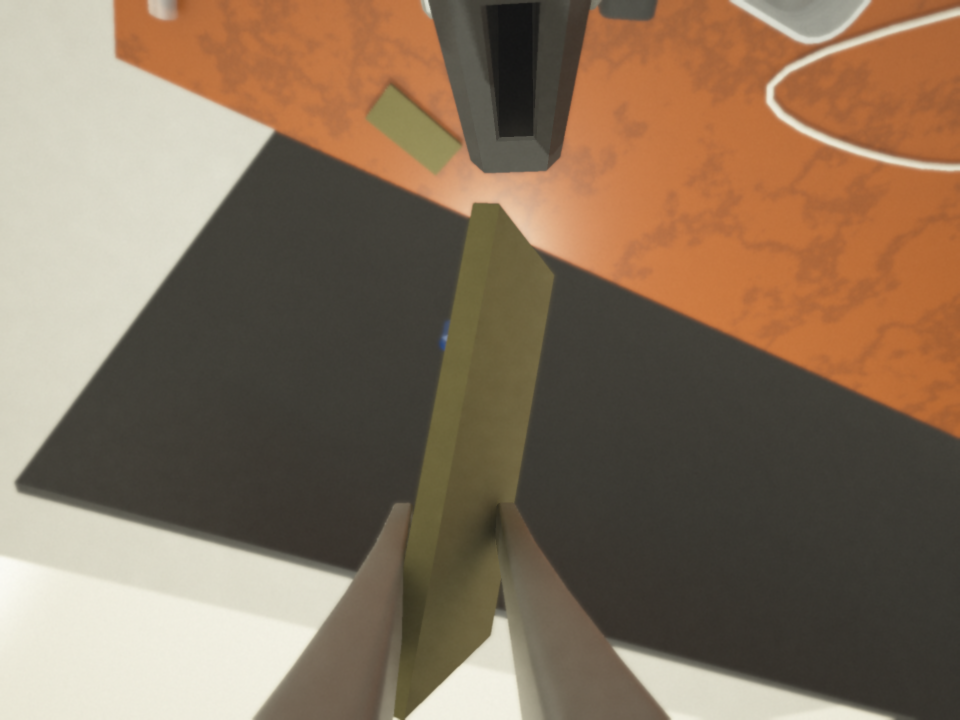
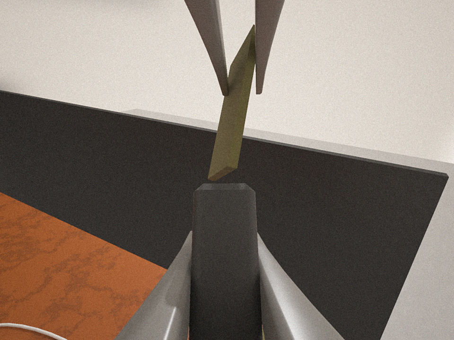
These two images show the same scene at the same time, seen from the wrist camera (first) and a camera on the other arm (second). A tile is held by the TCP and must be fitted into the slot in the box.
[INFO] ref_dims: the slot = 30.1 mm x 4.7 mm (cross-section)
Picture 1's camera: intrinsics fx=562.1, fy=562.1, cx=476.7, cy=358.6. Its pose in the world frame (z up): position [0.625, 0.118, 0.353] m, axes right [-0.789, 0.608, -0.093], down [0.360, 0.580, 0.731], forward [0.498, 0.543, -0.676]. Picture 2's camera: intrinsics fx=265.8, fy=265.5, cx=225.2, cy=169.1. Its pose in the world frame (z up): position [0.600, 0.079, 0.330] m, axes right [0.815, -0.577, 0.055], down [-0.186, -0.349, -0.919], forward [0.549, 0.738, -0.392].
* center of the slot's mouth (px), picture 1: [515, 88]
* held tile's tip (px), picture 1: [520, 243]
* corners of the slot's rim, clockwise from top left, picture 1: [485, 8], [540, 5], [533, 139], [499, 140]
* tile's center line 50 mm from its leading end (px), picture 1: [454, 607]
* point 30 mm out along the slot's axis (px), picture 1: [517, 355]
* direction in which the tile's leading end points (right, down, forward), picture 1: [0.18, -0.98, 0.08]
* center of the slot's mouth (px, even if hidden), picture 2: [222, 202]
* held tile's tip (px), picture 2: [220, 174]
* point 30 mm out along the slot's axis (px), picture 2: [221, 118]
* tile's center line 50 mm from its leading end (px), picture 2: [241, 63]
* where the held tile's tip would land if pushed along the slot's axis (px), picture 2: [220, 211]
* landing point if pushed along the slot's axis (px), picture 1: [519, 140]
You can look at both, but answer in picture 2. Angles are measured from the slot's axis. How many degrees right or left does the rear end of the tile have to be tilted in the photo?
11° left.
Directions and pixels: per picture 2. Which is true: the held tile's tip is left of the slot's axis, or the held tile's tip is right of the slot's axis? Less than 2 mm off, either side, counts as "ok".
ok
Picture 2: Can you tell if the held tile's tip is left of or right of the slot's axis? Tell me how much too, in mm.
left, 0.6 mm
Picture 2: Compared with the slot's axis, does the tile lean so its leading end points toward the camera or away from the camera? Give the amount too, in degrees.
away, 6 deg
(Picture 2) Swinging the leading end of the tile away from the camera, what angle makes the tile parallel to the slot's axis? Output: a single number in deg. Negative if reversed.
-6
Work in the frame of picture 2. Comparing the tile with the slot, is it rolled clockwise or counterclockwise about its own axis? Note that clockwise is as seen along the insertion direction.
counterclockwise
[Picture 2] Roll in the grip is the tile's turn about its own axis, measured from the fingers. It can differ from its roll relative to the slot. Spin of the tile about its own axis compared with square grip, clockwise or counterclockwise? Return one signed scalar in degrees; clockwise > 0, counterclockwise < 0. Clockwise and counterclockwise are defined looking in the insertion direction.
-24
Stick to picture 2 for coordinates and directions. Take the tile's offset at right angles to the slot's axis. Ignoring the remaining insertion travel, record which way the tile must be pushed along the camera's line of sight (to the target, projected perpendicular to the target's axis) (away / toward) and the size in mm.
Toward, 15.3 mm
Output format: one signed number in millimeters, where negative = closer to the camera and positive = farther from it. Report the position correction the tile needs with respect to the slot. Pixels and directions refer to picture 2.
-15.3
